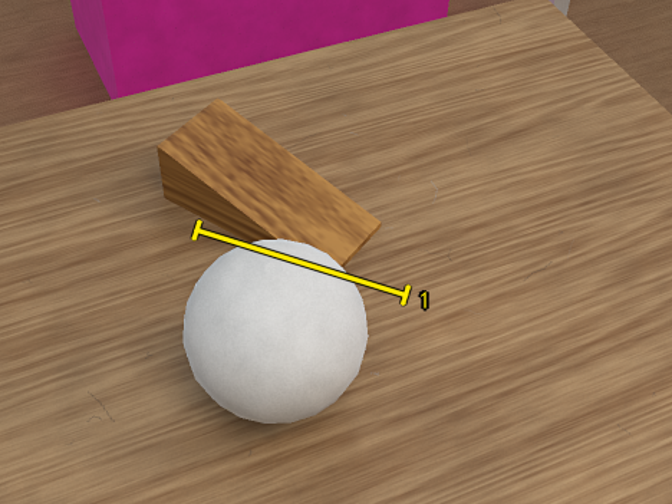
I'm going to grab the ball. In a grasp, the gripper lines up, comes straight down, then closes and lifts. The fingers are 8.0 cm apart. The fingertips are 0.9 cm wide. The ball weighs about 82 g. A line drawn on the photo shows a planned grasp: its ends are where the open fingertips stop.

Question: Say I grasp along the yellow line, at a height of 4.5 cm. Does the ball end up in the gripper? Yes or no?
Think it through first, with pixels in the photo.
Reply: Open fingertips: [196, 230] and [405, 295]
Way in: clear.
The fingers overlap it by 1.3 cm from their tips.
They meet a corner or a slope.
That's too steep for friction to hold.
Answer: No
